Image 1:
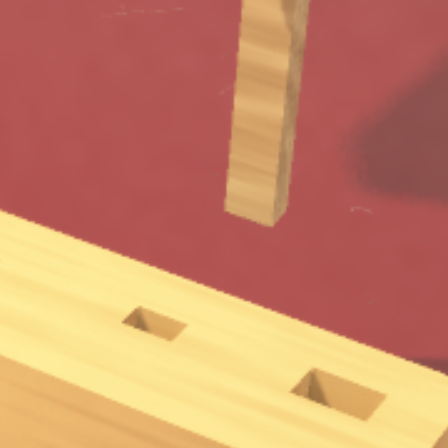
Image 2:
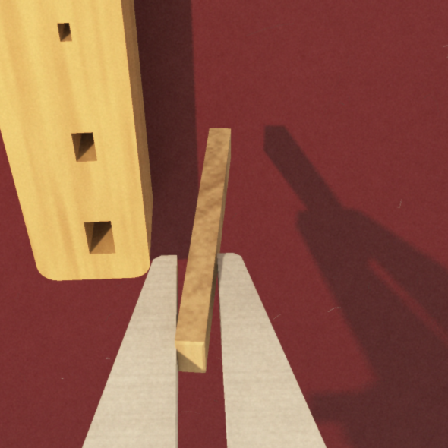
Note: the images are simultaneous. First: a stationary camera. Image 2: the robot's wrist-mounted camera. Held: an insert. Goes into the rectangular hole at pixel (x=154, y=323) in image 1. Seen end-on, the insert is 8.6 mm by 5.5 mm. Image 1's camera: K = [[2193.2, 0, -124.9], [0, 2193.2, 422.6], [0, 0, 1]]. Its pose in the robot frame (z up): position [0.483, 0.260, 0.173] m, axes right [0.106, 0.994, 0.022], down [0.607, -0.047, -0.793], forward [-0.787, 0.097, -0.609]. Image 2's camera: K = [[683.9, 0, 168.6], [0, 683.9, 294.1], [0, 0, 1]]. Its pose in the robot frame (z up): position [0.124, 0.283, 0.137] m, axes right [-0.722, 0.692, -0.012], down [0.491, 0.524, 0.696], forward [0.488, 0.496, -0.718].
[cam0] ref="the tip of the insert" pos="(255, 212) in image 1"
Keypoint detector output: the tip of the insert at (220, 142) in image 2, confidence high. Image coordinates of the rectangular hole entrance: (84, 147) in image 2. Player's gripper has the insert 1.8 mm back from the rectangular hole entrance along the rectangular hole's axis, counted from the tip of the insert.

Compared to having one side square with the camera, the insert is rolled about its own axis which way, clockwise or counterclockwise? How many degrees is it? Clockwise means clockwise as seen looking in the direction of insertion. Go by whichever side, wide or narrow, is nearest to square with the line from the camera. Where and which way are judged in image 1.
clockwise, 24 degrees
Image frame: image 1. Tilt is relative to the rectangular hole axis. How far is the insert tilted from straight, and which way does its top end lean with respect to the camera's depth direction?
6 degrees, top end toward the camera
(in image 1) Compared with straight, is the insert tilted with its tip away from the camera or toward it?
It's tilted with its tip away from the camera.
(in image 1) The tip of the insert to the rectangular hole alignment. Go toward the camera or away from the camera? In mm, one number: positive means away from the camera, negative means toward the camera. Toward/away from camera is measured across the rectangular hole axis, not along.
-33
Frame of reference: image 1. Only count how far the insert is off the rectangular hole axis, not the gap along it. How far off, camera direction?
33 mm too far from the camera.
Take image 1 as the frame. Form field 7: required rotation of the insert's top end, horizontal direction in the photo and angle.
Right, 2°
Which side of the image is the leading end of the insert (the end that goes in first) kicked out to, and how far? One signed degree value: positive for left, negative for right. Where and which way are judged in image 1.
-2°
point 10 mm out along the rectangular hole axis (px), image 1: (161, 269)
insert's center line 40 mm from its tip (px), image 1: (275, 5)
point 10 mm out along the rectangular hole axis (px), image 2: (80, 168)
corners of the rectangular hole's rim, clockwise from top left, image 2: (71, 133), (92, 132), (97, 161), (76, 162)
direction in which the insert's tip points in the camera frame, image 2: [0.13, -0.70, 0.71]
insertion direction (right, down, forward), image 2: [0.01, -0.70, 0.72]
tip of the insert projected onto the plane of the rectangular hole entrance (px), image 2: (220, 138)
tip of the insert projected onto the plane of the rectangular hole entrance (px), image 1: (254, 221)
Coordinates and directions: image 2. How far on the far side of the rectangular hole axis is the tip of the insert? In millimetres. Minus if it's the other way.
-5
